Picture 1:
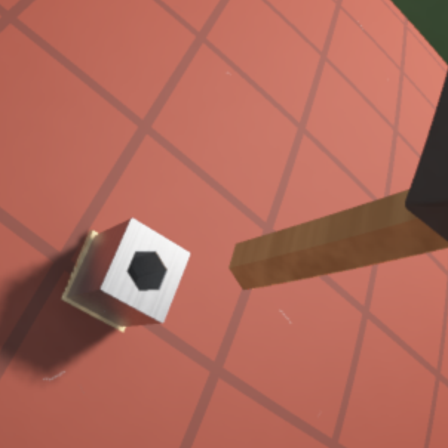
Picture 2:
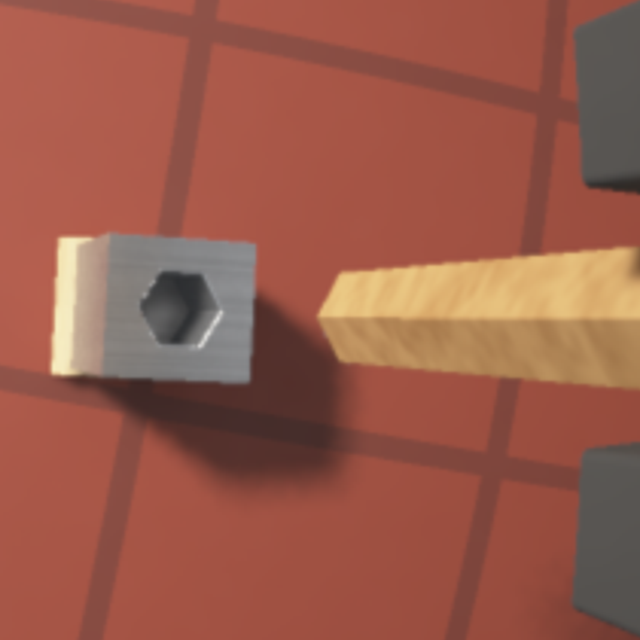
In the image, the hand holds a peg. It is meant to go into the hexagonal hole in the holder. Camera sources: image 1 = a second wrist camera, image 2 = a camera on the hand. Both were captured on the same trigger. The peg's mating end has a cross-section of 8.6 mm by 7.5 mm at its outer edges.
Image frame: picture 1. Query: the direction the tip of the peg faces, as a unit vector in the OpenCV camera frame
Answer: [-0.48, 0.26, 0.84]
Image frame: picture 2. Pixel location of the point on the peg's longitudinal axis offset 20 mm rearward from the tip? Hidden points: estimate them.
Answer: [477, 317]
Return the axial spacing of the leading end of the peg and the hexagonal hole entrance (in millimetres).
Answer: 39.8
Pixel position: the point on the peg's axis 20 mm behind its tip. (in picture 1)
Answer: [342, 242]
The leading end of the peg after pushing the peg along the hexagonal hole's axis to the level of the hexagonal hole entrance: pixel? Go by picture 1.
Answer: [135, 291]
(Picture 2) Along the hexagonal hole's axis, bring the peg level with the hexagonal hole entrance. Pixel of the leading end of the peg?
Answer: [225, 316]
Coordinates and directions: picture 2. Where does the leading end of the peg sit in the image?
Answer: [363, 317]
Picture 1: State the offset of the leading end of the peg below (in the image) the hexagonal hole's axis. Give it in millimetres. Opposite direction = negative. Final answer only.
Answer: 3.9
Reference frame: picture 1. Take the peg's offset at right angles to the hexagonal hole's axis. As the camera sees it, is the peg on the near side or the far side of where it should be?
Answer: the near side
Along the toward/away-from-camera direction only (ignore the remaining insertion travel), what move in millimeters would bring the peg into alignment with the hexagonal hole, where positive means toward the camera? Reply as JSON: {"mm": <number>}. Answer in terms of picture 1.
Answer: {"mm": -4.1}
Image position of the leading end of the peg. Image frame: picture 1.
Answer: [250, 265]
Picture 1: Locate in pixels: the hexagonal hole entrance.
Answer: [147, 270]
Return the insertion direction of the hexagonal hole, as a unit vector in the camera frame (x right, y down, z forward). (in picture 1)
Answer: [-0.48, 0.26, 0.84]
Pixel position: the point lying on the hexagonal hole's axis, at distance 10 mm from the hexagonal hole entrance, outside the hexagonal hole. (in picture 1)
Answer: [170, 264]
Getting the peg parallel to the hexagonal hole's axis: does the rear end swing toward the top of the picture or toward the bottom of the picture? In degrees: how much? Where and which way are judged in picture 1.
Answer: 0 deg
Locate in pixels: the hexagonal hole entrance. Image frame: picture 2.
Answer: [180, 308]
